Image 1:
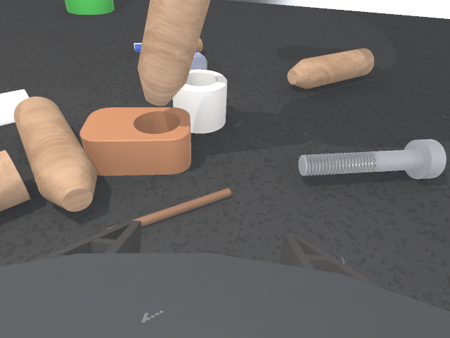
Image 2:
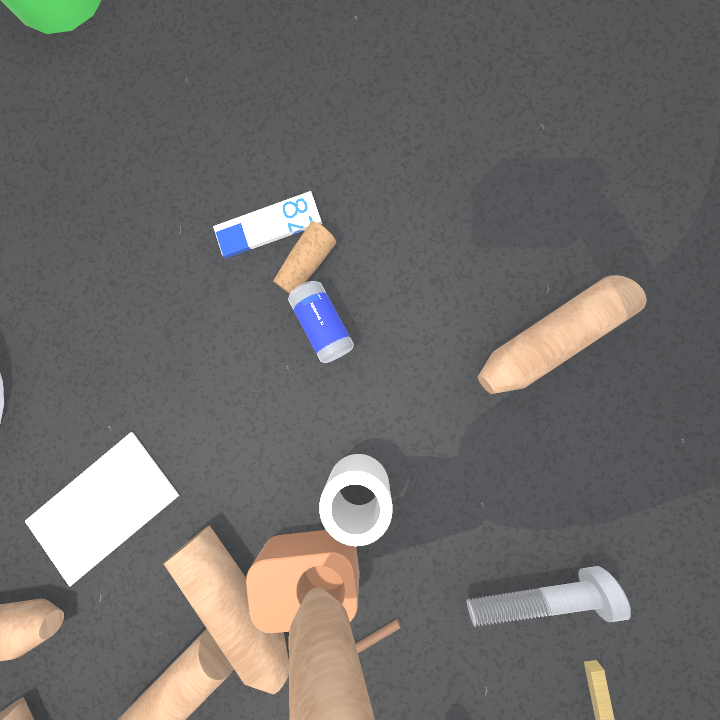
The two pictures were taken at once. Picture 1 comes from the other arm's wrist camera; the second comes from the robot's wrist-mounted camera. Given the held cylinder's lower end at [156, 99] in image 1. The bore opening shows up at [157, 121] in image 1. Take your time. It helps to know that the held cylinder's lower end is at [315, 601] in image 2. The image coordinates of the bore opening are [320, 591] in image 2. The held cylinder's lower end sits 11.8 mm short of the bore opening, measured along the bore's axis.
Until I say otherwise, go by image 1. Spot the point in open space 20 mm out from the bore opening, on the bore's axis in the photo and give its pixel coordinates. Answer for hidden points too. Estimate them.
[153, 88]

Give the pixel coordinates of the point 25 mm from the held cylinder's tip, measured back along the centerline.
[166, 57]

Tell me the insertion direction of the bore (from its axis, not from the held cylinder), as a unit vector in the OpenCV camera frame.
[-0.04, 0.79, 0.61]

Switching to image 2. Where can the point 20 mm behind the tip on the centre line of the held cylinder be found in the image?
[320, 638]

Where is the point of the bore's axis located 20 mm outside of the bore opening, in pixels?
[312, 625]

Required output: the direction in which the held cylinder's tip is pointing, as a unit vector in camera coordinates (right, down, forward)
[-0.26, 0.06, 0.96]

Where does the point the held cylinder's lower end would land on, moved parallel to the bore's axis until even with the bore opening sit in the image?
[320, 583]

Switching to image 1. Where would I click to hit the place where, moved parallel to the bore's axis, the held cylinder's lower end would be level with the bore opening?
[158, 118]

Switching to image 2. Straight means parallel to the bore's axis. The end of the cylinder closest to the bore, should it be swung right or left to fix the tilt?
It should be swung right.

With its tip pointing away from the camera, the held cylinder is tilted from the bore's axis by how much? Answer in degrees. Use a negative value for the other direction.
5.0

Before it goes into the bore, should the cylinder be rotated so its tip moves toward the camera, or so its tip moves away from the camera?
It should be rotated so its tip moves toward the camera.

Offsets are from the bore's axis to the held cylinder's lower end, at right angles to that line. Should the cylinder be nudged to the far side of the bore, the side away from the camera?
Yes

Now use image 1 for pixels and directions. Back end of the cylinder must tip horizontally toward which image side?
Left

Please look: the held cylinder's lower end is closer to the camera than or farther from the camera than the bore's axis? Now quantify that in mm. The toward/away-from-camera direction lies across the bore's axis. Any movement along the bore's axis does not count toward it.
4 mm farther
